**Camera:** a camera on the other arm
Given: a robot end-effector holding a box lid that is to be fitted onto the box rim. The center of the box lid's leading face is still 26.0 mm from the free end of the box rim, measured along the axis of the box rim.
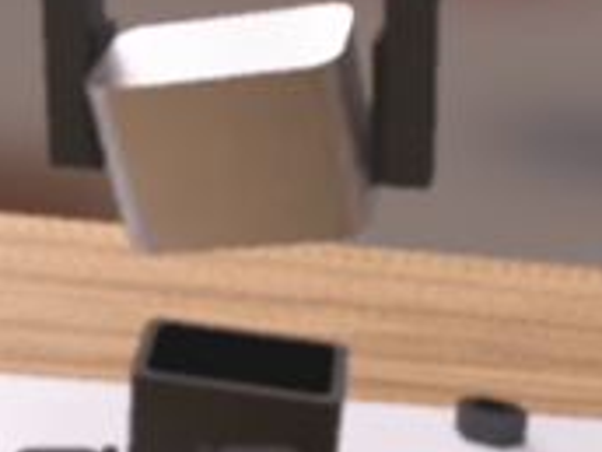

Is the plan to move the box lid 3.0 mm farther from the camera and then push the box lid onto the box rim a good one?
No. That move goes the wrong way. Swing the box lid's tail end 15.4 degrees right and 3.4 degrees farther from the camera, pivoting on its leading end. Roll it 4.1 degrees counterclockwise, as seen from its tail end. Move the box lid 3.0 mm closer to the camera. Then push it straight on.
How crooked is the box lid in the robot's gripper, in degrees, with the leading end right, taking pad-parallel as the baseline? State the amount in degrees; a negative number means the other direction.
+9.2
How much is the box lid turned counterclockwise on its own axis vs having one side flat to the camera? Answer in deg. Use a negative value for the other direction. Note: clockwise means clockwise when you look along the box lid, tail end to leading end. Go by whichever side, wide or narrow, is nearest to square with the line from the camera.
-16.3
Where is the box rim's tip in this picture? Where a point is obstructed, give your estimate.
[241, 357]
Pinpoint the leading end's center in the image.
[256, 212]
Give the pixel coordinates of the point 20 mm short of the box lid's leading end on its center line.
[231, 104]
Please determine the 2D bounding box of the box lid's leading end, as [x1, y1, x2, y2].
[123, 167, 384, 258]
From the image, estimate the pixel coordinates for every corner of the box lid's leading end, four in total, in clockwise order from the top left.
[158, 187], [384, 167], [370, 241], [123, 258]
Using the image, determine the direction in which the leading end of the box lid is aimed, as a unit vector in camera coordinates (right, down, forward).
[0.22, 0.91, 0.35]
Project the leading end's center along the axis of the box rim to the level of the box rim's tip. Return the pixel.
[245, 348]
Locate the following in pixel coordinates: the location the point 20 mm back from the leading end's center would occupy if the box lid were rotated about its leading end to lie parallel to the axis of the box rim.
[265, 99]
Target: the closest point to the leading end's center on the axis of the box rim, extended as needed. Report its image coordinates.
[252, 219]
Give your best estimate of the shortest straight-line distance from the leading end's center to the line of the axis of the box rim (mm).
3.0
